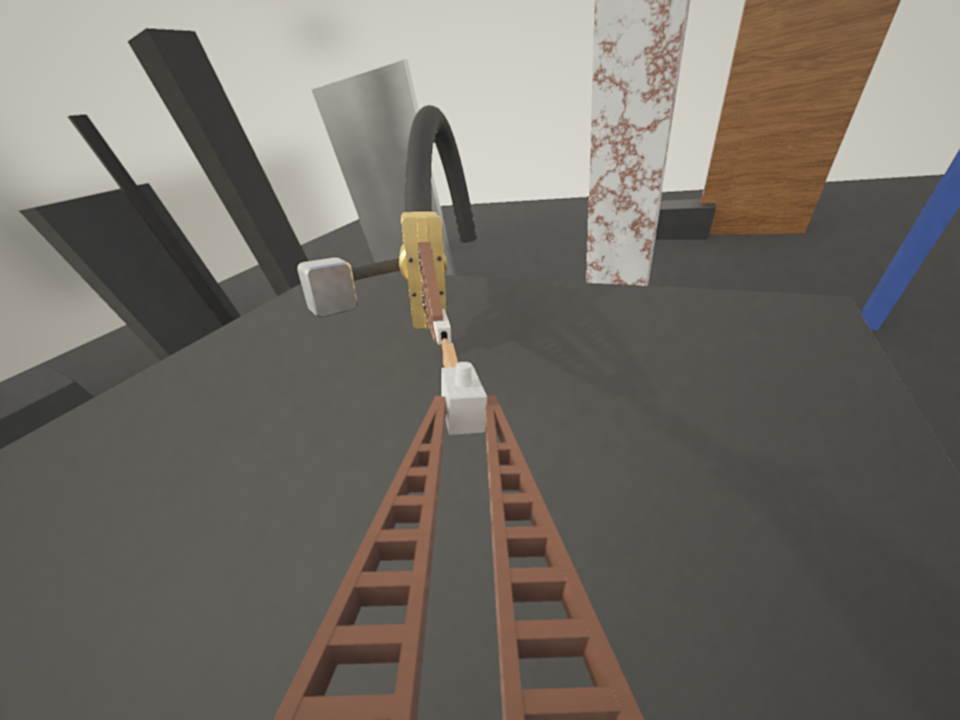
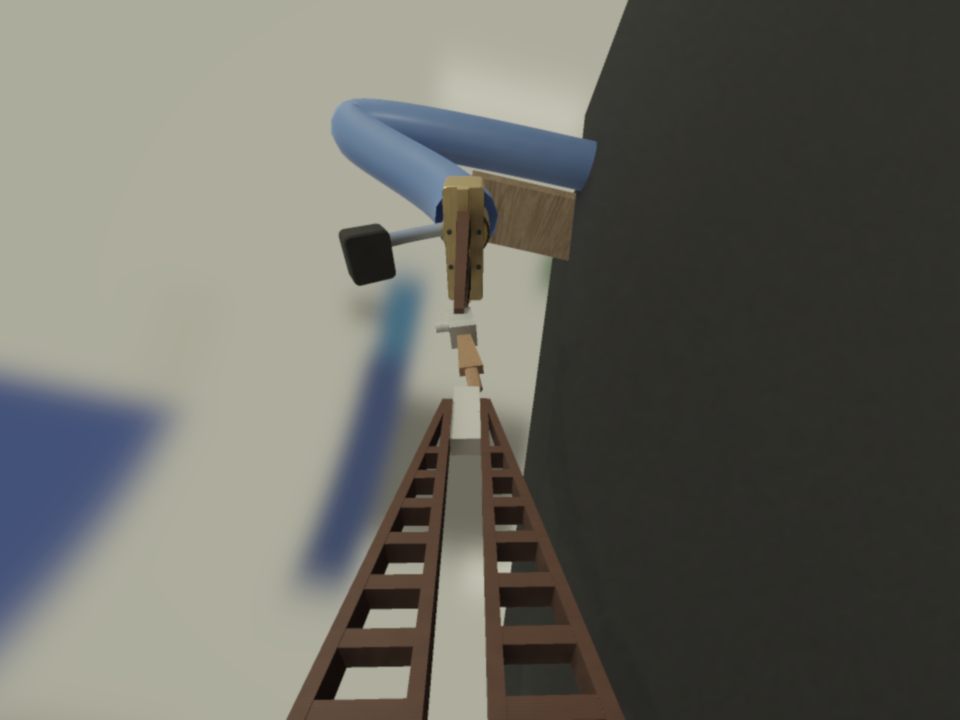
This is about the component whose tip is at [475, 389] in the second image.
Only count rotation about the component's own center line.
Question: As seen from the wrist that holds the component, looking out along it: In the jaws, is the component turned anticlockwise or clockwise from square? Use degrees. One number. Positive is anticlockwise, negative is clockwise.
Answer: -3
